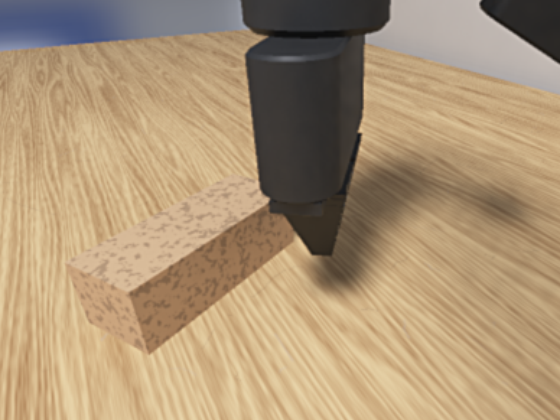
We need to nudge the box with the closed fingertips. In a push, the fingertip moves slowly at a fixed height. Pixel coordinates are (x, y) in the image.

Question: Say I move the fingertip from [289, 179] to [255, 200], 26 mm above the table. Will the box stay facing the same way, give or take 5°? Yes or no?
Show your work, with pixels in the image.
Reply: In the image, it goes mostly left.
The center of mass is at [197, 250]. Projected to the push's height, it's at [195, 237].
The push's line passes through the center of mass.
Pushing left, through the center of mass, slides it with almost no turn.
Answer: Yes
